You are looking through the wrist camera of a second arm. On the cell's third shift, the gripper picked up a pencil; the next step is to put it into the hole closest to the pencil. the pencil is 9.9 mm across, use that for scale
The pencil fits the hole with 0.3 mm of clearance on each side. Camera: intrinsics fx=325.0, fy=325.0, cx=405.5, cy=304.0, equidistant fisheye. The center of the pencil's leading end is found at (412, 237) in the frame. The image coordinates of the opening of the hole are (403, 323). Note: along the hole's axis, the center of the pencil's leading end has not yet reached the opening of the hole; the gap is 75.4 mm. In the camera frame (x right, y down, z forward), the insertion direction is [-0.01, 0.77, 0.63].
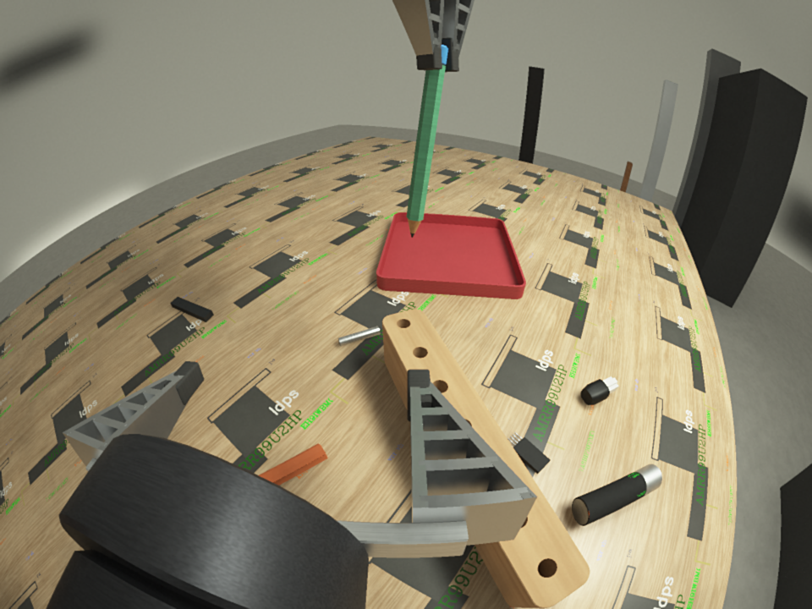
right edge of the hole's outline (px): (410, 323)
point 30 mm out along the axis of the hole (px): (403, 291)
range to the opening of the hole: 24.4 cm
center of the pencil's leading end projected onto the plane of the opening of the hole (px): (410, 329)

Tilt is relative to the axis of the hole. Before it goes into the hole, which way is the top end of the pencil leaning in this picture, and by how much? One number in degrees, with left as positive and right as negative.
-6°

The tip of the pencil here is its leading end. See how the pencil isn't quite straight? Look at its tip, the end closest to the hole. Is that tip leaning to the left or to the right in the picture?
Left

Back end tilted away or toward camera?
away

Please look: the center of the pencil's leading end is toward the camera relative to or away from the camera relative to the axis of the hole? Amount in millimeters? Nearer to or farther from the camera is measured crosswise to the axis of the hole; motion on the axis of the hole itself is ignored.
toward, 6 mm

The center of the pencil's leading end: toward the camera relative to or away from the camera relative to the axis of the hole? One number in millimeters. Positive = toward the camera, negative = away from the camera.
6
